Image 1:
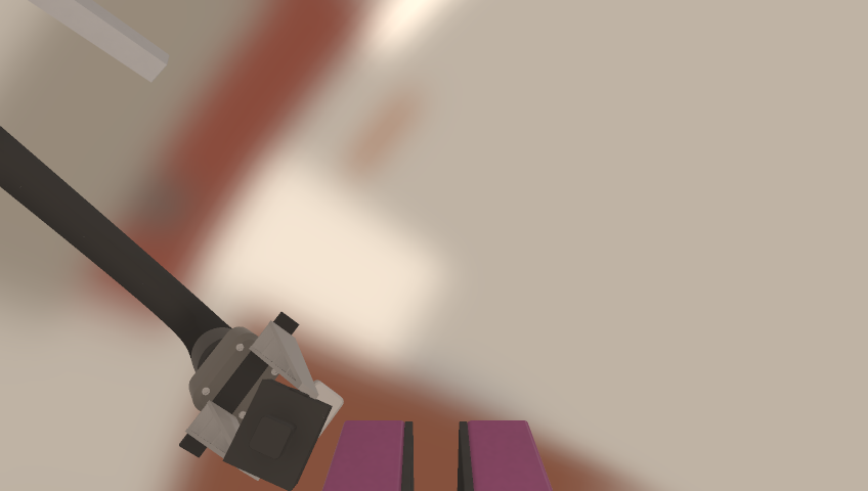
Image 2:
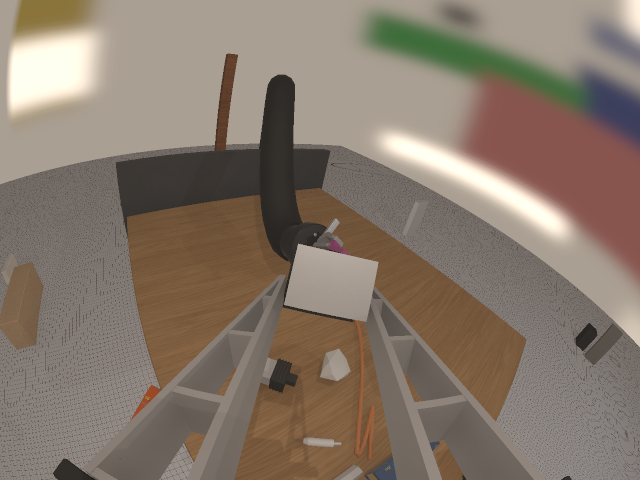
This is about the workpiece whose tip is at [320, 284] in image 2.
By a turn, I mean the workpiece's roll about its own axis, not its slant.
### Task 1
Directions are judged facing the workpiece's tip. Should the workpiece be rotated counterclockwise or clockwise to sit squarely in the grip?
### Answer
clockwise

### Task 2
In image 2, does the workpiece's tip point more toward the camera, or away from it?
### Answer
away

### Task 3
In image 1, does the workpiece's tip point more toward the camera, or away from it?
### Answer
toward

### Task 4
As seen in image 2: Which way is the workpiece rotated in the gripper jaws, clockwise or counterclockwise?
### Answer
clockwise
